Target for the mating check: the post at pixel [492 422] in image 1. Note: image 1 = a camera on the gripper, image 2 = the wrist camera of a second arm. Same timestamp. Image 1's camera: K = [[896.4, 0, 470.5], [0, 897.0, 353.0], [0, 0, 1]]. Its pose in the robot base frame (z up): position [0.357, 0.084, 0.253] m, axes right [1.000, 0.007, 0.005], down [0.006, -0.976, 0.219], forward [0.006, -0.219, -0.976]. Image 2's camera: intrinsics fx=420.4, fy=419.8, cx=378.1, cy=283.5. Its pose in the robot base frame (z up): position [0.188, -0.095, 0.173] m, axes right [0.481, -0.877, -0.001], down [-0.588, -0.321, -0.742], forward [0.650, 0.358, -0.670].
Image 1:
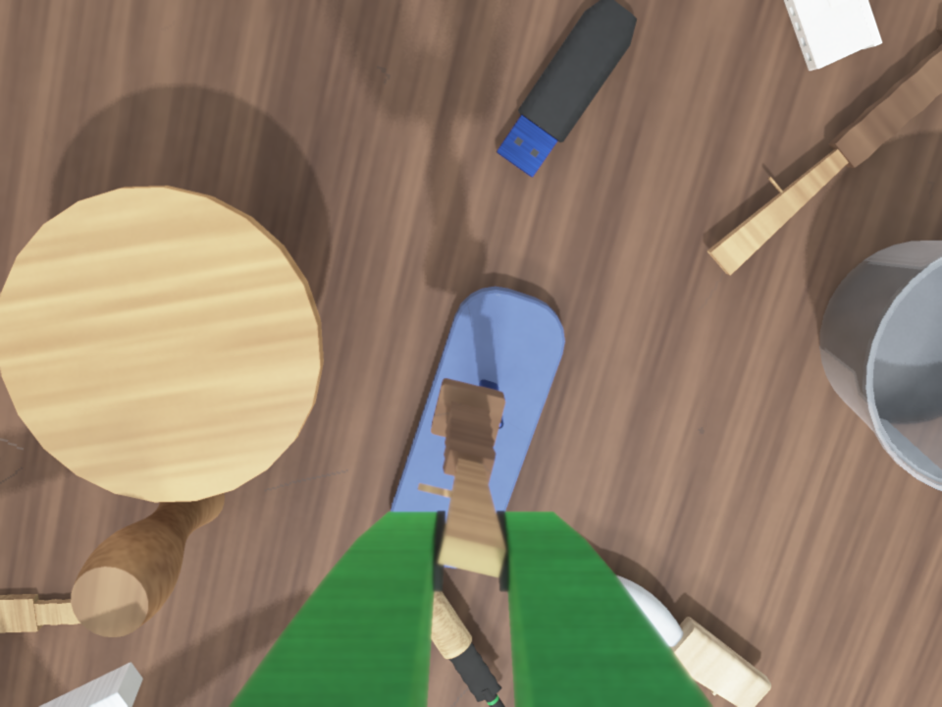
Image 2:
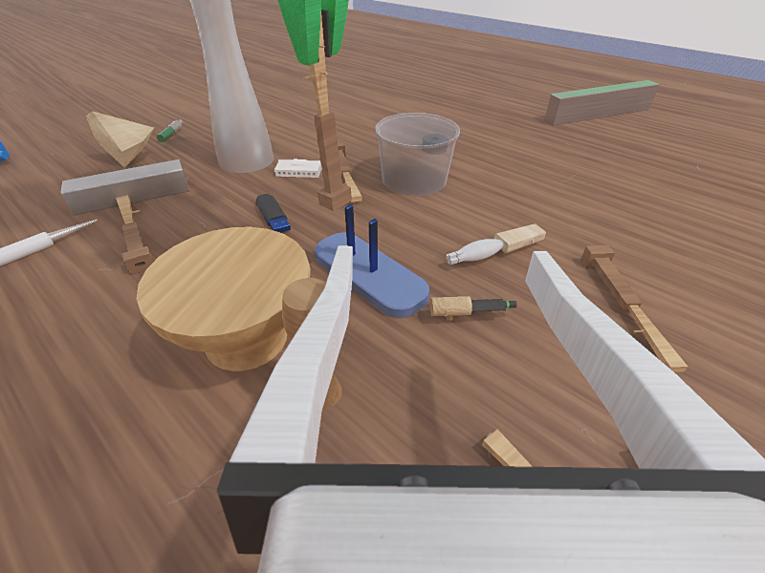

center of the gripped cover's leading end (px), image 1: (467, 408)
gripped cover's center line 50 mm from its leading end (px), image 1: (469, 468)
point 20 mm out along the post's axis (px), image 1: (494, 449)
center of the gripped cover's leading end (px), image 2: (335, 202)
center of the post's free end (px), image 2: (348, 205)
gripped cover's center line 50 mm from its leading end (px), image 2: (323, 111)
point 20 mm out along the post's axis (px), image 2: (347, 173)
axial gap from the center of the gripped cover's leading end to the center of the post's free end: 4 mm
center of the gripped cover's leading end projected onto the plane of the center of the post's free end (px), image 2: (336, 208)
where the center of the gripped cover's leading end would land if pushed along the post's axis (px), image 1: (467, 404)
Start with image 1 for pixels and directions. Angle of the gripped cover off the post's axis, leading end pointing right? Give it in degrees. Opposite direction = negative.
0
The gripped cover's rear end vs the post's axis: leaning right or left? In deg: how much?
0°
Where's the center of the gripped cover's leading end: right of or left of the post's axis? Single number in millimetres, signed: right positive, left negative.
-6
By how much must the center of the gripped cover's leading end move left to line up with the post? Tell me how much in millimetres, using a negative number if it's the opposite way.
-6
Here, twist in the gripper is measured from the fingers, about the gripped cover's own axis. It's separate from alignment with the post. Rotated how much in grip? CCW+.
-14°
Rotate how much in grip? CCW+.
+14°
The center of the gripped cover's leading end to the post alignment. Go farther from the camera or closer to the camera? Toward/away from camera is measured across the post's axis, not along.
farther
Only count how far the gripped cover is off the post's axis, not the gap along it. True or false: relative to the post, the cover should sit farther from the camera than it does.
True
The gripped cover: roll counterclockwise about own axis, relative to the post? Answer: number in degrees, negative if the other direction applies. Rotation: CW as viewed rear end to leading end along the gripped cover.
4
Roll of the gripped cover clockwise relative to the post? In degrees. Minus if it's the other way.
-4
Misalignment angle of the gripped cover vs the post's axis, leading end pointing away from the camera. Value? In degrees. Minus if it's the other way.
3
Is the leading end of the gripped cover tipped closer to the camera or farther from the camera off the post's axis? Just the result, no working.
farther
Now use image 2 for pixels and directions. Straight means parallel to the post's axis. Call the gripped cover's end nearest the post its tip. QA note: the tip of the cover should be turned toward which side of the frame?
Left
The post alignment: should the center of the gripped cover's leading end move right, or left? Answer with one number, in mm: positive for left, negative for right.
-7
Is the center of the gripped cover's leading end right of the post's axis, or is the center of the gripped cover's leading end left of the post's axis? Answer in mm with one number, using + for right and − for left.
-7
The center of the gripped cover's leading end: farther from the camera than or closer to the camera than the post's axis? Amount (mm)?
closer, 2 mm
